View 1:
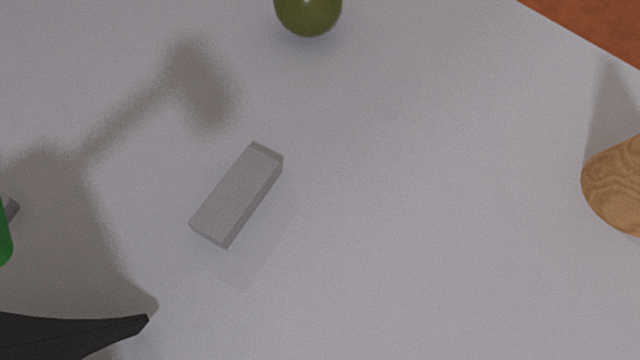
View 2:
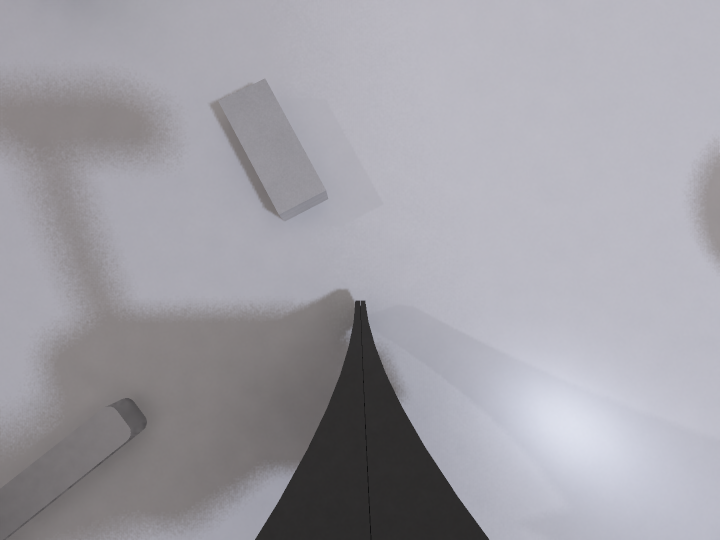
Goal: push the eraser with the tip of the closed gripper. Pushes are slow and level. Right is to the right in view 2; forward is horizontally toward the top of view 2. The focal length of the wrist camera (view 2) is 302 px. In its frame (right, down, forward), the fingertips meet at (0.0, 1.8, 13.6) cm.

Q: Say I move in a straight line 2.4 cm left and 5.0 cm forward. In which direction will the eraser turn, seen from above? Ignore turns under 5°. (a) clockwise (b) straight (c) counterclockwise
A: b
